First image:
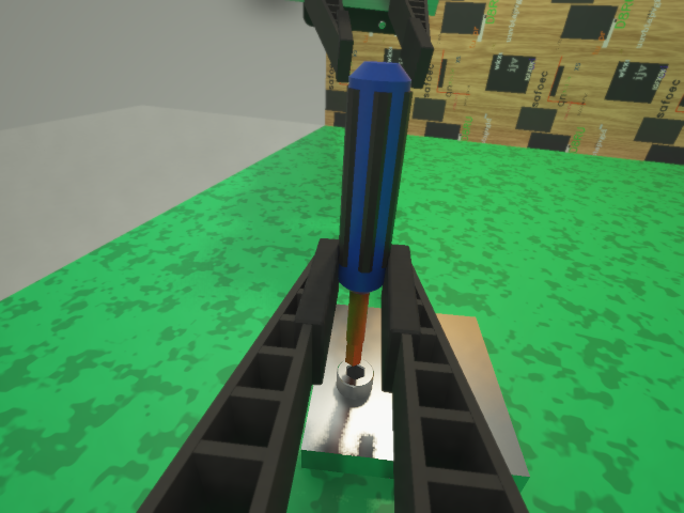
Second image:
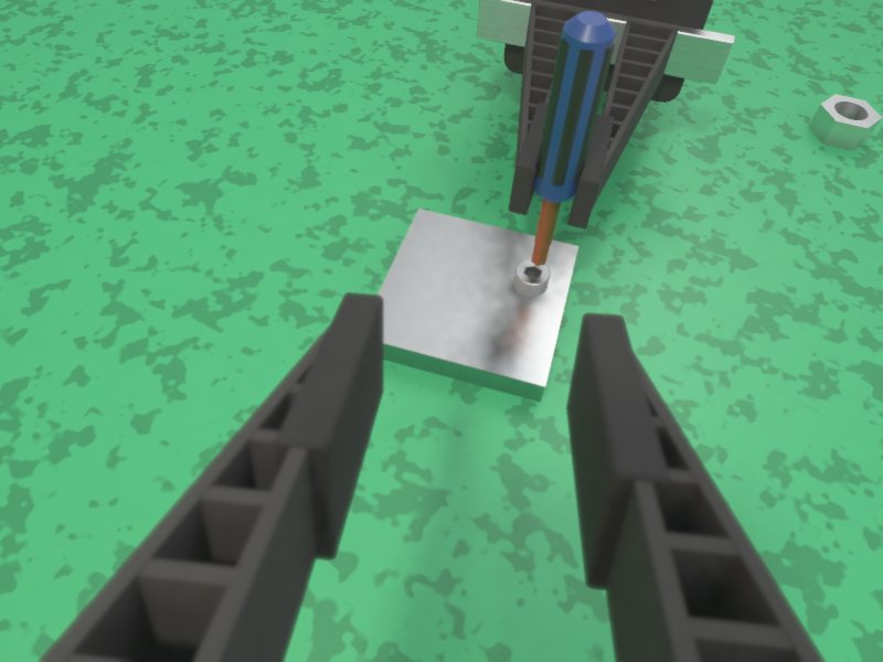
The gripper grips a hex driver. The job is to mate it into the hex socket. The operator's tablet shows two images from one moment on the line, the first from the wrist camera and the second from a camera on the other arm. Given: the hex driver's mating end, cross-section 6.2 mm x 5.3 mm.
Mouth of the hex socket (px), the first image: (355, 371)
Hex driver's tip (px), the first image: (353, 360)
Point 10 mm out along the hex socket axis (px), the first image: (357, 351)
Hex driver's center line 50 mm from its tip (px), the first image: (365, 232)
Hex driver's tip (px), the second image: (538, 260)
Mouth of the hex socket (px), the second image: (532, 271)
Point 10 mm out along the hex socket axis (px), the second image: (537, 252)
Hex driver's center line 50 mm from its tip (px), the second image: (563, 149)
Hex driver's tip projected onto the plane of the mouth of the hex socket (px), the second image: (536, 271)
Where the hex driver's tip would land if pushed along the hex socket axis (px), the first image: (352, 371)

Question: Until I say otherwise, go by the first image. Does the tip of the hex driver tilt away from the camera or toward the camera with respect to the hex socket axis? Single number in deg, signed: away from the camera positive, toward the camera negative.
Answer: -0.2

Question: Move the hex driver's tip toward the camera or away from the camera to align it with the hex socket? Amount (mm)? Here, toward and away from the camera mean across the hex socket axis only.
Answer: 0 mm

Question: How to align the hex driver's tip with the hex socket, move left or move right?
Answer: Right

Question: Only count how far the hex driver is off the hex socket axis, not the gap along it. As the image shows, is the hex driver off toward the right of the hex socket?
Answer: No

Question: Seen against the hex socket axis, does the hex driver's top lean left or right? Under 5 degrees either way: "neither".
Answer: neither
